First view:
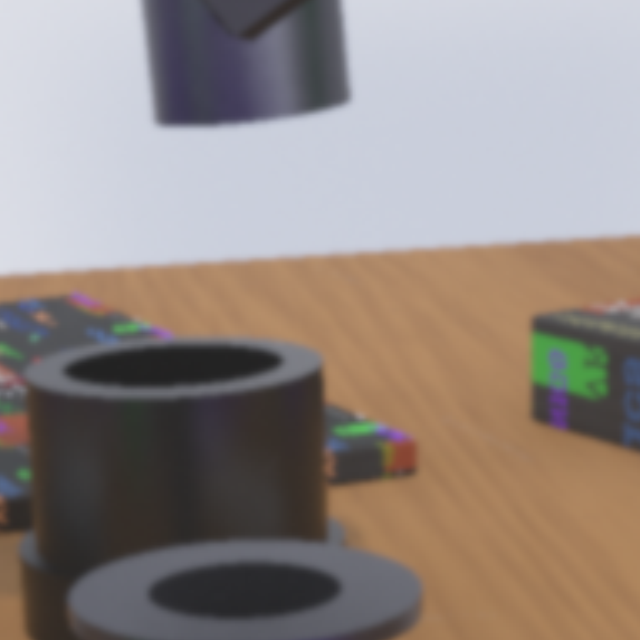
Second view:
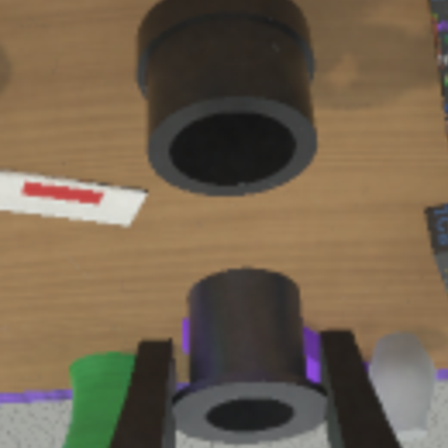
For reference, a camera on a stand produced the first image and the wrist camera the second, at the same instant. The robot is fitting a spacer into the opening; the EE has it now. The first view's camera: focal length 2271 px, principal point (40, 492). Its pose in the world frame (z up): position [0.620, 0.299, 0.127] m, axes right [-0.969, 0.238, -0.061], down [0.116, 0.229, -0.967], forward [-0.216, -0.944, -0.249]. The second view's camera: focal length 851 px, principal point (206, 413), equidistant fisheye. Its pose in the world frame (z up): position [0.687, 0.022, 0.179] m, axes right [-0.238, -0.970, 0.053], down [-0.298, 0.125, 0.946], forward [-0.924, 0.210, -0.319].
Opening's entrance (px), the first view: (173, 364)
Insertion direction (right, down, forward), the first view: [0.06, 0.97, 0.25]
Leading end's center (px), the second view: (243, 298)
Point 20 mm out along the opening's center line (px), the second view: (239, 232)
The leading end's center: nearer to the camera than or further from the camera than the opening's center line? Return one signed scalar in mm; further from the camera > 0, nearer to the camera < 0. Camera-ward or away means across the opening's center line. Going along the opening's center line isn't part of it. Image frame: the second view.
10.5
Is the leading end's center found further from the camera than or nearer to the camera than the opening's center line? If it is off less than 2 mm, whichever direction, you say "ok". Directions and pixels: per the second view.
Further
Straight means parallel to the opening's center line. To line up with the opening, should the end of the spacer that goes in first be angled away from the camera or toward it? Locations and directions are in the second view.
toward
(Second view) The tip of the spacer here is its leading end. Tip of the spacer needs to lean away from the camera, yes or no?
No
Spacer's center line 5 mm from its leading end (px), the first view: (247, 67)
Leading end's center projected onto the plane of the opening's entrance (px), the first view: (261, 358)
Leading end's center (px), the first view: (252, 110)
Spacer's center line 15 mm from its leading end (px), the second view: (247, 364)
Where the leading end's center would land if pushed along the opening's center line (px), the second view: (233, 178)
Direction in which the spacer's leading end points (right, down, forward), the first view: [0.13, 0.95, 0.27]
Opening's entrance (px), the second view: (232, 150)
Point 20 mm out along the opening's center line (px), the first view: (165, 196)
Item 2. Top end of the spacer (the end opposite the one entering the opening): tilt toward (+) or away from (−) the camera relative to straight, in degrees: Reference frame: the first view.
2°
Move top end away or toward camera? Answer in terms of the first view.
away
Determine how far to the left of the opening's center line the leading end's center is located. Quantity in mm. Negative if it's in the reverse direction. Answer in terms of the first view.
-10.4
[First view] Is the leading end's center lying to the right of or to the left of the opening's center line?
Right
